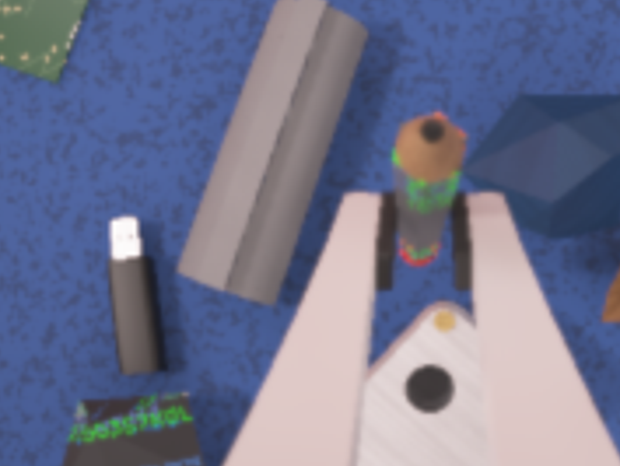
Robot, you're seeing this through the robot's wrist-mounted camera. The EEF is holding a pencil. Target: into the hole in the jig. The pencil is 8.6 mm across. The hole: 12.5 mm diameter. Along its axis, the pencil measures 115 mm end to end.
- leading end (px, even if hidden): [418, 246]
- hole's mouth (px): [429, 389]
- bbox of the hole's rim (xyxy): [404, 364, 455, 413]
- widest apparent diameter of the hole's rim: 51 px
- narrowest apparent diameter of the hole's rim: 49 px
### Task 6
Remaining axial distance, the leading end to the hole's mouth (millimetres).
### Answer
Unclear from nearly end-on: probably 23 to 47 mm. A look from the side would help.
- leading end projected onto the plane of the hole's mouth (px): [419, 256]
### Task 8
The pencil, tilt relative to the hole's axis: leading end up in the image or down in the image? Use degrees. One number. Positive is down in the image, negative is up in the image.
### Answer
+1
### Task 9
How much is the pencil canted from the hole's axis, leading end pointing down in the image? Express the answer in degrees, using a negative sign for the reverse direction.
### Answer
+1
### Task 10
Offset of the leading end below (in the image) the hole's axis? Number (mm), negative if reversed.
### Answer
-33.6
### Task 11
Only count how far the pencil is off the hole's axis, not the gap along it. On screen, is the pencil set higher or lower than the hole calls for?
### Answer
higher
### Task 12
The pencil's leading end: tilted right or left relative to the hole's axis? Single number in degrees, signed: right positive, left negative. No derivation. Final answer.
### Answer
-1
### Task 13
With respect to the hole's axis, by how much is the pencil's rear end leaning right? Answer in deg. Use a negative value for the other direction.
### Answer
+1
